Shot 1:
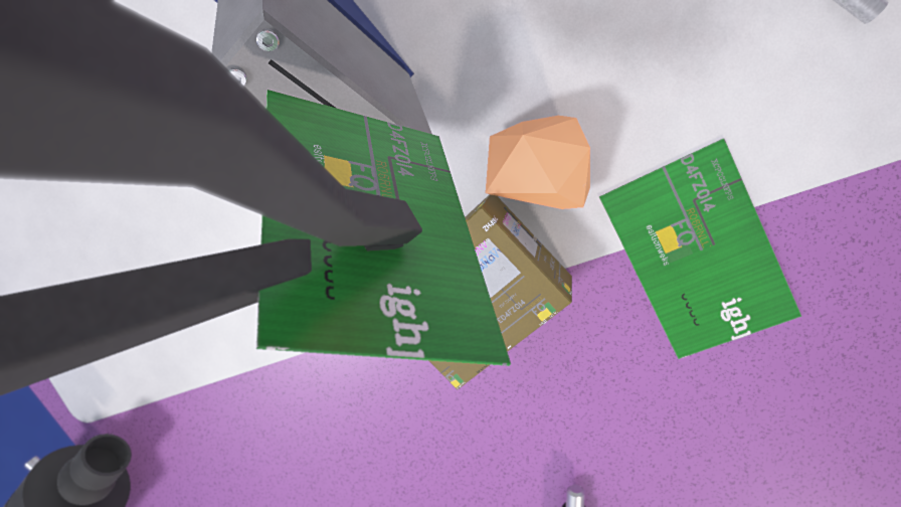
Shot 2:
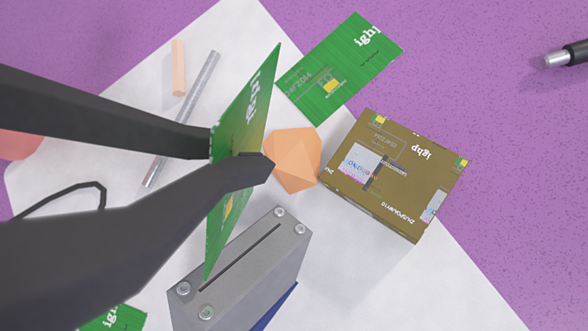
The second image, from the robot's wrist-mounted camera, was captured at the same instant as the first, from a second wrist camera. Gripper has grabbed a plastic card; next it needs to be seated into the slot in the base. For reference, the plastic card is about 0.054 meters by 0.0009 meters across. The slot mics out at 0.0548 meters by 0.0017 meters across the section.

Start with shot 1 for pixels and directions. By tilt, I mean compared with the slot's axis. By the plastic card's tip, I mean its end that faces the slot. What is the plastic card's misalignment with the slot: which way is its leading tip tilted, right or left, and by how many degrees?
Right, 2 degrees
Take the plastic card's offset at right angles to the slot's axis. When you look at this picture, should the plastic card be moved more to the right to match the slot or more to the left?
left
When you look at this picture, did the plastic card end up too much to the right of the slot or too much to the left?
right
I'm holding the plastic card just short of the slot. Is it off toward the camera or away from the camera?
It's off toward the camera.
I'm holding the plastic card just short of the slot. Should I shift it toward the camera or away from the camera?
I should shift it away from the camera.
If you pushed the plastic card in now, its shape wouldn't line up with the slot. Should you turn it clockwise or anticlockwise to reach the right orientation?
Turn it clockwise.
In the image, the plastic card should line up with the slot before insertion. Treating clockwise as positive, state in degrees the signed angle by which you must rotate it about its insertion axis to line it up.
+24°
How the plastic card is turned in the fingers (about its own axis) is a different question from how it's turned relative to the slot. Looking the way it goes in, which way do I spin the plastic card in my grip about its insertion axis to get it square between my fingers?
Clockwise
